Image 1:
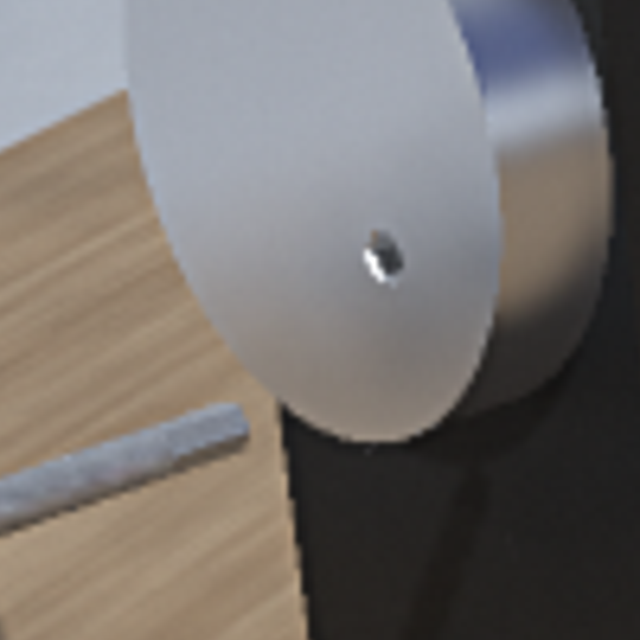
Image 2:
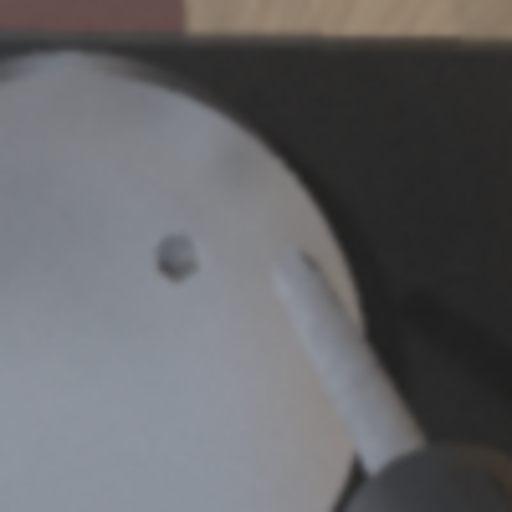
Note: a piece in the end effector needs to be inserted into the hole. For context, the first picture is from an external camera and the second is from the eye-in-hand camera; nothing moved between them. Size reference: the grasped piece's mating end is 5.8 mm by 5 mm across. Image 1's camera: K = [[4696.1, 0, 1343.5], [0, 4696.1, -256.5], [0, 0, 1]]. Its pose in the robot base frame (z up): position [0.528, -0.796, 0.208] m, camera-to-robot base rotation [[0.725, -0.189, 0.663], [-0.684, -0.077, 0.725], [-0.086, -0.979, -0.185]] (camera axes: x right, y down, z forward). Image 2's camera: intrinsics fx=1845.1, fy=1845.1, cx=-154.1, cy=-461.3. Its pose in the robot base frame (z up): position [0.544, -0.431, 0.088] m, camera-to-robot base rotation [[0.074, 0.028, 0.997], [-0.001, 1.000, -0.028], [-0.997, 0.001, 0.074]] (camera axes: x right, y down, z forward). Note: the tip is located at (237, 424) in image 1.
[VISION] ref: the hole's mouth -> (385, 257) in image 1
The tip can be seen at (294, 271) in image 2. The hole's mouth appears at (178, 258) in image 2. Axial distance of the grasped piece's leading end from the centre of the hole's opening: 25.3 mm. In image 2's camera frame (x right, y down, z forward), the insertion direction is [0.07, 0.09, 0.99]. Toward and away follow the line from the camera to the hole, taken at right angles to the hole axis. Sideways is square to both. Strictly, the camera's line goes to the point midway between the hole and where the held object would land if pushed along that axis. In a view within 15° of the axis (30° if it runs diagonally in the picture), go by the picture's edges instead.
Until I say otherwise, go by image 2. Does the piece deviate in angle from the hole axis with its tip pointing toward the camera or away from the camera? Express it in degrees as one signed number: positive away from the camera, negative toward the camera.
0

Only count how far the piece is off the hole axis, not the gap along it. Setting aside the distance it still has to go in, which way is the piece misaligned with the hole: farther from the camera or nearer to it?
Nearer

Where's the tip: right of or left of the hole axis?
Right

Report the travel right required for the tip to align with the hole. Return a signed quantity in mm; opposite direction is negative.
-12

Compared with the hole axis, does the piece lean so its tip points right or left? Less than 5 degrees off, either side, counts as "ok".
ok

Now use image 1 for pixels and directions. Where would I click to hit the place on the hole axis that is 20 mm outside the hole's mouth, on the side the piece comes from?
(234, 306)

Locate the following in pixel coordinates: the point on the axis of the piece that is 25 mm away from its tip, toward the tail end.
(34, 495)

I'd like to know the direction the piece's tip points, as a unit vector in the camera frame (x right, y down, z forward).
[0.68, -0.19, 0.71]

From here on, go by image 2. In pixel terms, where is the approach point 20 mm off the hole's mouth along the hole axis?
(196, 308)

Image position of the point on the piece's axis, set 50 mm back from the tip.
(388, 441)

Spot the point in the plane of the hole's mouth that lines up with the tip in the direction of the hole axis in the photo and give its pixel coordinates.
(262, 212)

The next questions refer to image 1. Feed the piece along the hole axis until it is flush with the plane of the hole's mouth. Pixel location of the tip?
(429, 358)
